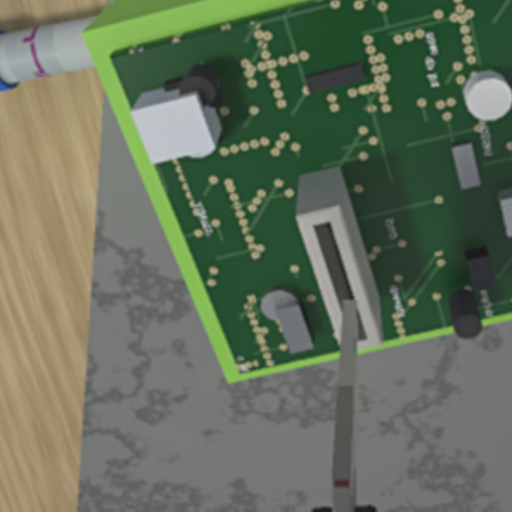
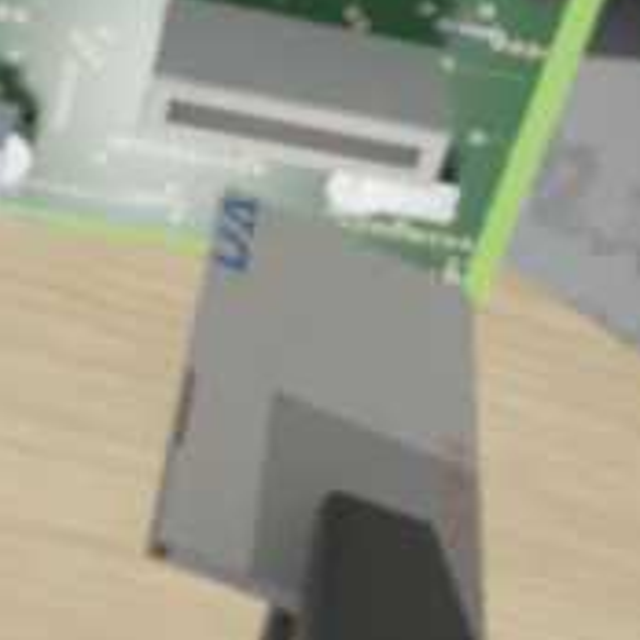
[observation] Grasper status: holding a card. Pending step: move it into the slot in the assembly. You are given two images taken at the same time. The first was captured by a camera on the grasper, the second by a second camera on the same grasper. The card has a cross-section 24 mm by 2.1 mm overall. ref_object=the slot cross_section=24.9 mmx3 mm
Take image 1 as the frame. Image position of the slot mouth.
[341, 284]
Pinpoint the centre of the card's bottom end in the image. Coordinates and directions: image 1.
[351, 364]
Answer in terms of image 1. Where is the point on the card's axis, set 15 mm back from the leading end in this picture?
[347, 441]
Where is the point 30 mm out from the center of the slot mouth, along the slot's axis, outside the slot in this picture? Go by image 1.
[342, 427]
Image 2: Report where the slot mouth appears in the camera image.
[294, 135]
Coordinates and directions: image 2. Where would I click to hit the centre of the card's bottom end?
[347, 245]
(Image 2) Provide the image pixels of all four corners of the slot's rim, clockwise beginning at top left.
[169, 97], [424, 148], [415, 171], [163, 122]
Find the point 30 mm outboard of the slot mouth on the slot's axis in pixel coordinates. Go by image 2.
[280, 395]
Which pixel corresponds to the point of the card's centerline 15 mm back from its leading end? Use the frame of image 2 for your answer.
[336, 391]
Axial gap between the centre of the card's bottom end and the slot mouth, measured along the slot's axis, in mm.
13.4 mm
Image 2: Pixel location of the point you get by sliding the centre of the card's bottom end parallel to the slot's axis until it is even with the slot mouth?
[347, 144]
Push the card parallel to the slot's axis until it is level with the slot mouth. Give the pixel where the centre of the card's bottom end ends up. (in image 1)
[349, 308]
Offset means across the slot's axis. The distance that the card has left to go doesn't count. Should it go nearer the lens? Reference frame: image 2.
Yes
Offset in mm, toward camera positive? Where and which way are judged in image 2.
-1.0 mm
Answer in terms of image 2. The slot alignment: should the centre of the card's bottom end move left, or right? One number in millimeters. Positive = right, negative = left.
-5.0
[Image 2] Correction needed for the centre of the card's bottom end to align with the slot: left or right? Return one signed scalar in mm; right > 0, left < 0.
-5.0
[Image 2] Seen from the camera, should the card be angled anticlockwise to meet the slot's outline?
Yes
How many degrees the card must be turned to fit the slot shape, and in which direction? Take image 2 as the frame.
14.1° counterclockwise
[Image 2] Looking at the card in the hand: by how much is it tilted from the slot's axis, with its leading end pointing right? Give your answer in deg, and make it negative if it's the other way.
3.2
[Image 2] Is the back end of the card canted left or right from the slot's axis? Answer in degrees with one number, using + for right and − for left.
-3.2
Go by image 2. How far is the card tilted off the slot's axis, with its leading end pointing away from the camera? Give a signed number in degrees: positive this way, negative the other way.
-1.4
